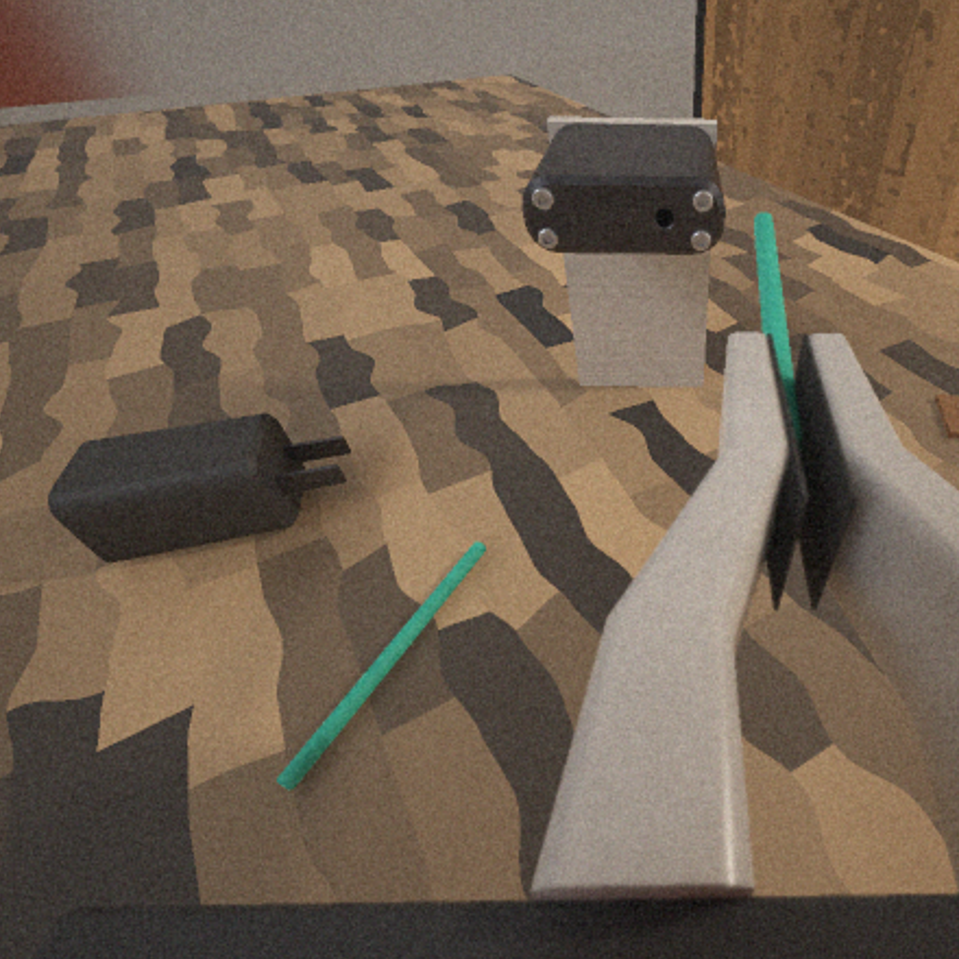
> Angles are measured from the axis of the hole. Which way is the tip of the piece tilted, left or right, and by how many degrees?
Right, 4 degrees

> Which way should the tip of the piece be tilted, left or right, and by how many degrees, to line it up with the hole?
Left, 4 degrees

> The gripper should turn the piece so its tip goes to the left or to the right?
So the tip goes to the left.

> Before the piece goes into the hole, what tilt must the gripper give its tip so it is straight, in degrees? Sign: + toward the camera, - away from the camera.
-4°

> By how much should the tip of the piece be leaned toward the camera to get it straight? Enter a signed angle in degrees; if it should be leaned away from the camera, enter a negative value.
-4°

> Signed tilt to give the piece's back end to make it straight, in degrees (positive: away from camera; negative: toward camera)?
-4°

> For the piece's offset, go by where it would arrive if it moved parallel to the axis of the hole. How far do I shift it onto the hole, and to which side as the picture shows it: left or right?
21 mm to the left

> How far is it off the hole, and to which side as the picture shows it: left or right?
21 mm to the right

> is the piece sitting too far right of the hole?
yes
